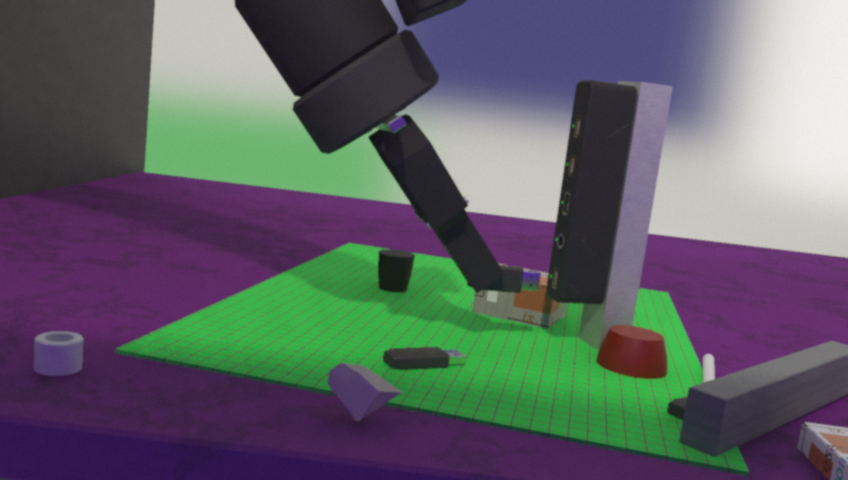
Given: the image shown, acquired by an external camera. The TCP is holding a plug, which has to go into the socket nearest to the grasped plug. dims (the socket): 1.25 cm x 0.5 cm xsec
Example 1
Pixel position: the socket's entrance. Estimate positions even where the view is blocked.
(554, 278)

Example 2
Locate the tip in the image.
(538, 281)

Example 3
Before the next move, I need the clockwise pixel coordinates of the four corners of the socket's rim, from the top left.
(554, 267), (558, 269), (555, 288), (551, 286)

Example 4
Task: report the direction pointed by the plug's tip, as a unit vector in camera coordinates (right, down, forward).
[0.98, 0.08, 0.16]

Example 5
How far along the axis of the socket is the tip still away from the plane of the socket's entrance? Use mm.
11.4 mm

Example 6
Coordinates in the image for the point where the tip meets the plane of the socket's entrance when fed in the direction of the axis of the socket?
(554, 282)

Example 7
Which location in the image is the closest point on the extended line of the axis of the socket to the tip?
(539, 277)

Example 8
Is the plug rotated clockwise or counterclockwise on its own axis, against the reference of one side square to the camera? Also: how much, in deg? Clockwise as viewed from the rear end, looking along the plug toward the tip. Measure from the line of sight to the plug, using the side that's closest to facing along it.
Clockwise, 11°

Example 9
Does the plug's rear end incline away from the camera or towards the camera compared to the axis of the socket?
Away
